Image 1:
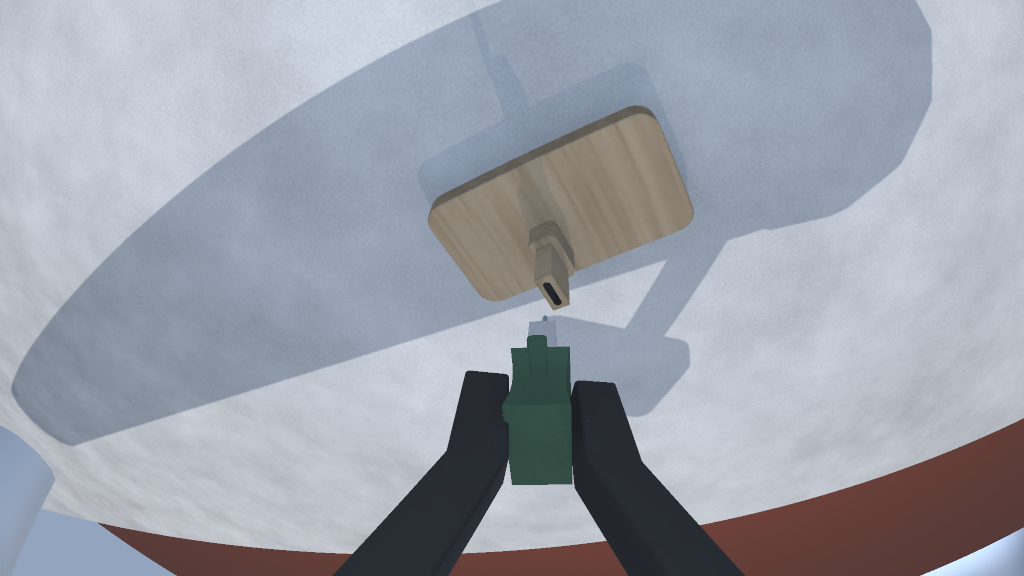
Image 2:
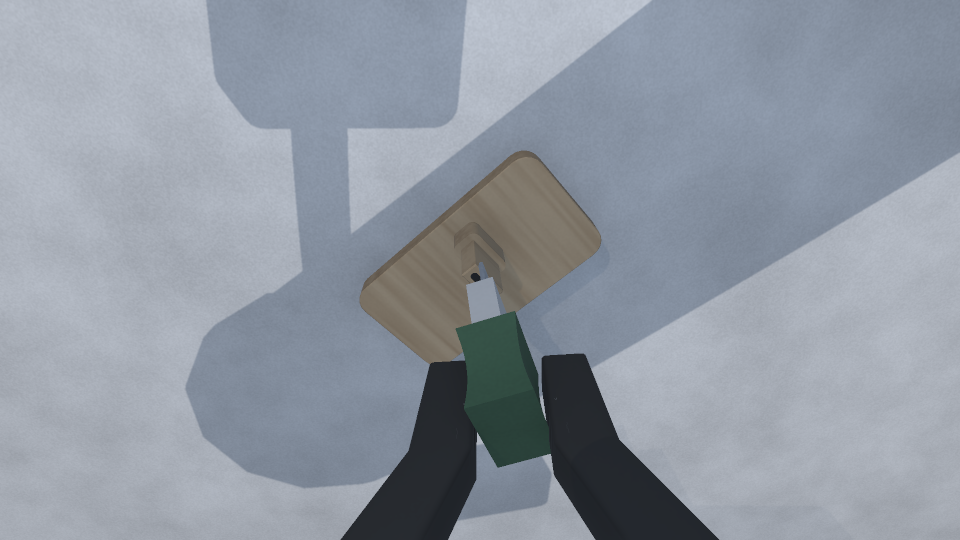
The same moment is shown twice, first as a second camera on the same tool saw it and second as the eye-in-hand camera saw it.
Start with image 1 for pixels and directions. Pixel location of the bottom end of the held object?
x=545, y=324

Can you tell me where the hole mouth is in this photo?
x=552, y=294

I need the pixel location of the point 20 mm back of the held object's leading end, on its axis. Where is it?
x=543, y=368

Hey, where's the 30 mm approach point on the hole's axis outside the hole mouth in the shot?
x=552, y=381

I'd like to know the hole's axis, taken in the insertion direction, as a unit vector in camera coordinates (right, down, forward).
[0.06, -0.63, 0.77]

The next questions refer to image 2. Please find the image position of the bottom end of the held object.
x=483, y=269

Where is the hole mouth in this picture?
x=482, y=284

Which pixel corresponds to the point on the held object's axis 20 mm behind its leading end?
x=494, y=328

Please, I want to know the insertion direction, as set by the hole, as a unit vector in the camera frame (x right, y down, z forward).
[-0.05, -0.47, 0.88]

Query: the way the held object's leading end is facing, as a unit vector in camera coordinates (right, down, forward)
[-0.11, -0.64, 0.76]

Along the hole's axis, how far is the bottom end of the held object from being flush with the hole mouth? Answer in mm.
4.6 mm

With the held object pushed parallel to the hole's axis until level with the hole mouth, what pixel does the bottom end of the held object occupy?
x=482, y=261

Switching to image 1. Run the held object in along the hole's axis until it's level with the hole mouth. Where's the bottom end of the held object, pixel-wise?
x=546, y=312

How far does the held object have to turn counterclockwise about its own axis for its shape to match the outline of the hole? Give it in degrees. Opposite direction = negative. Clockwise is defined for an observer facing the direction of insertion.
+23

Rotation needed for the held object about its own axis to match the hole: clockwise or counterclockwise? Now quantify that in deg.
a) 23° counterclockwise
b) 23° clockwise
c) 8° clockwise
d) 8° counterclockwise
a

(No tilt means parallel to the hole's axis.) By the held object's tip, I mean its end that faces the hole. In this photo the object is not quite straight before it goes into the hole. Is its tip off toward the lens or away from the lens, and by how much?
Away from the lens, 12°

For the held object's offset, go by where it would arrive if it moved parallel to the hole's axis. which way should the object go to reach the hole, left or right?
right

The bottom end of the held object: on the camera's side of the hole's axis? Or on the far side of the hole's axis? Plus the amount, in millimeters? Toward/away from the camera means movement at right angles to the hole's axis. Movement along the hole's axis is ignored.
6.5 mm to the far side

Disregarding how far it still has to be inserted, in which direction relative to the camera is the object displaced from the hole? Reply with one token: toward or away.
away

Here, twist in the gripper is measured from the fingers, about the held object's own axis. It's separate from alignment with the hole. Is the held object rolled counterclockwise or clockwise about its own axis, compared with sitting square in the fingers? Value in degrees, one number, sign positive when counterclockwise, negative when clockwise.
+12

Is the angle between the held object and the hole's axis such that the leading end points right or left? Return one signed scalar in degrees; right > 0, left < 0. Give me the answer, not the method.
+1

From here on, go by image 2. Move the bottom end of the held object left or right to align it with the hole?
left

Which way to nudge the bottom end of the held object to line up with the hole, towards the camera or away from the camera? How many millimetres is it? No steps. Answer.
6.7 mm away
